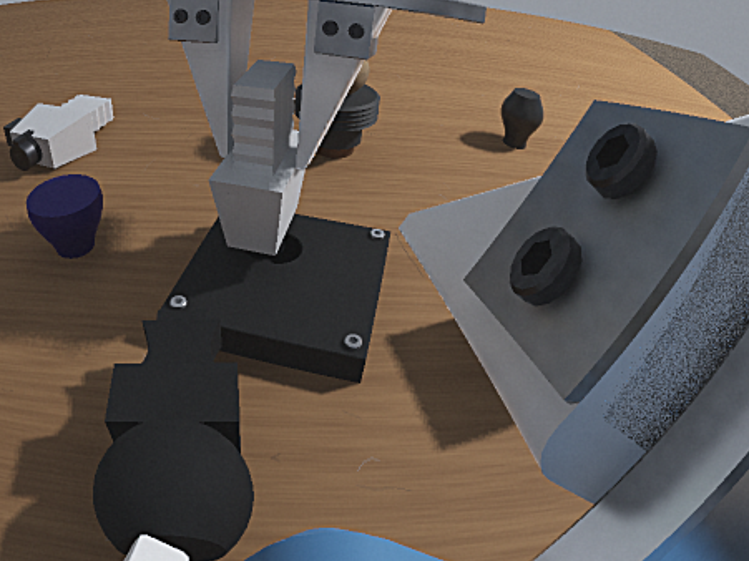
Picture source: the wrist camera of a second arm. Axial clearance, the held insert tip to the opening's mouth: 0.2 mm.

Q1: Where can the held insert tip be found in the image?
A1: (263, 246)
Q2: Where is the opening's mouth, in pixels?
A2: (277, 247)
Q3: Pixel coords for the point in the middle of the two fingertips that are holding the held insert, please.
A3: (265, 160)
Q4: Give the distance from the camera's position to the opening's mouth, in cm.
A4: 21.4 cm
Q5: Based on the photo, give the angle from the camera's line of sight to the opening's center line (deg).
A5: 51 degrees
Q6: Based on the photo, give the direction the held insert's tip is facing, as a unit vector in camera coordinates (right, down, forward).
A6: [-0.02, 0.79, 0.62]
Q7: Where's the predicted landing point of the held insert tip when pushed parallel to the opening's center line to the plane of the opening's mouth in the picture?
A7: (263, 246)
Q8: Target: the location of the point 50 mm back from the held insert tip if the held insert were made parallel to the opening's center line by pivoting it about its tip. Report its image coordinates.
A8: (264, 134)
